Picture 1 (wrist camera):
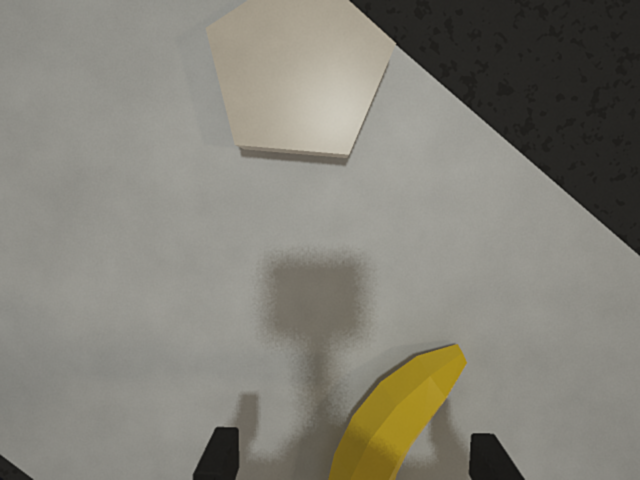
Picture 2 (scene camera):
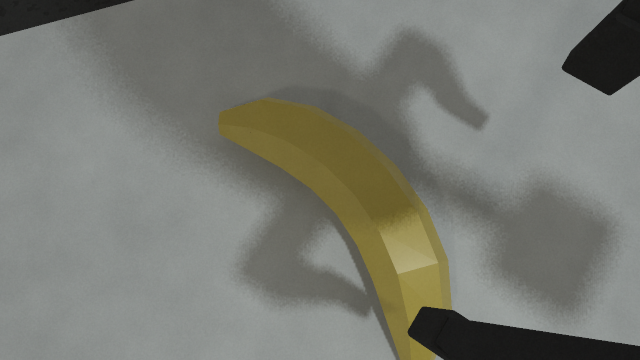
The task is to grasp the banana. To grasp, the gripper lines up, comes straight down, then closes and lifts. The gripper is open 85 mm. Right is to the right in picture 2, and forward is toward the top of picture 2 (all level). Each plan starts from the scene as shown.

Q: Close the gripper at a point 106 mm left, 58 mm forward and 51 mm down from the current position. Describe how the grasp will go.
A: The fingers miss it, and close on air.

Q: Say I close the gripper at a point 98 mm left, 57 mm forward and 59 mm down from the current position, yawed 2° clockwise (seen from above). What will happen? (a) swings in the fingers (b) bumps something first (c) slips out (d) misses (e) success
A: c

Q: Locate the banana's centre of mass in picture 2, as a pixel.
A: (353, 199)

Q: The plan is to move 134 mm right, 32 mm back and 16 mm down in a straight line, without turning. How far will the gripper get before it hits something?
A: All the way

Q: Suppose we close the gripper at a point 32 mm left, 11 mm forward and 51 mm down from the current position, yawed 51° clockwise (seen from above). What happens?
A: It slips out of the fingers as they lift.

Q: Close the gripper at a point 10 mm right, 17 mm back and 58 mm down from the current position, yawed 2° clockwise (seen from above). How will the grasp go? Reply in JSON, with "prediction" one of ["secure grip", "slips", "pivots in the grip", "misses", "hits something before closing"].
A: {"prediction": "hits something before closing"}

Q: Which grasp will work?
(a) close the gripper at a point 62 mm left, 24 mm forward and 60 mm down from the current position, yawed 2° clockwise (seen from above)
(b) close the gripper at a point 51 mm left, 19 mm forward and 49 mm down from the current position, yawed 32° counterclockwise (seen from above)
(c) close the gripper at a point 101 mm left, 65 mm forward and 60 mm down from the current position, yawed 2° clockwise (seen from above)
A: (a)

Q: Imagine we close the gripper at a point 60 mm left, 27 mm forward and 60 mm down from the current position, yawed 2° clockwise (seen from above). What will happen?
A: It's held firmly, and lifts cleanly.
